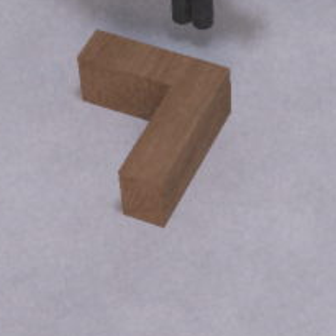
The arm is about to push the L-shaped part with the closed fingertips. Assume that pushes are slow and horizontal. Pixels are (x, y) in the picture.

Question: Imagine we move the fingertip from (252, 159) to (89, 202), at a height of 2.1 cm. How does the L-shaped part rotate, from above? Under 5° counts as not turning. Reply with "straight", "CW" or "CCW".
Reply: CW
